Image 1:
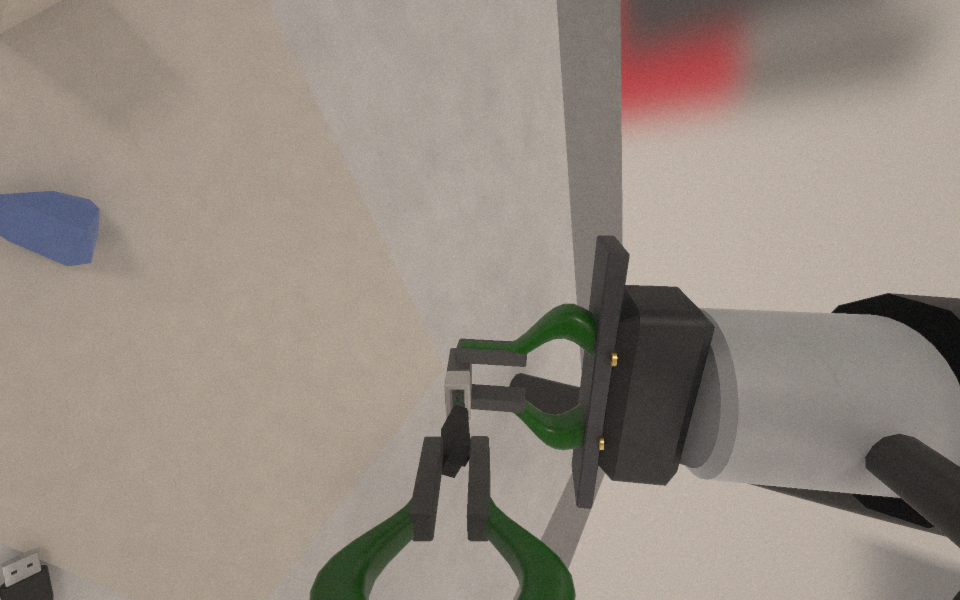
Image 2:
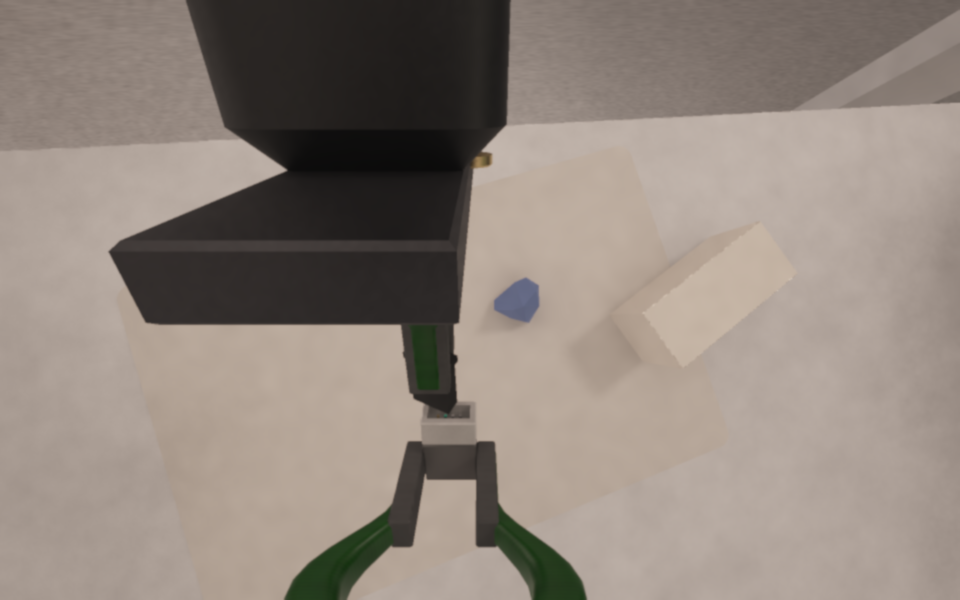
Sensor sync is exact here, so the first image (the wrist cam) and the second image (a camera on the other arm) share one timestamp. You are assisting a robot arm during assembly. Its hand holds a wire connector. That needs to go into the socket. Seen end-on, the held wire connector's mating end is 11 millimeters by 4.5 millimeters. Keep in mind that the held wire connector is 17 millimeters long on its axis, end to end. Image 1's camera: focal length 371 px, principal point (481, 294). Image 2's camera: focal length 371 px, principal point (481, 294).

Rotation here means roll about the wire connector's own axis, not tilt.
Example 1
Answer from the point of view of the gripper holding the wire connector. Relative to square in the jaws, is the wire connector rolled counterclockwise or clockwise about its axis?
clockwise
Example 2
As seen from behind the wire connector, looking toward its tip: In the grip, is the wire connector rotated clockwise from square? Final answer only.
yes
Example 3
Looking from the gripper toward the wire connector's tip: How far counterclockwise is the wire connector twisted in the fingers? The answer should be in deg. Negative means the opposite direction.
-27
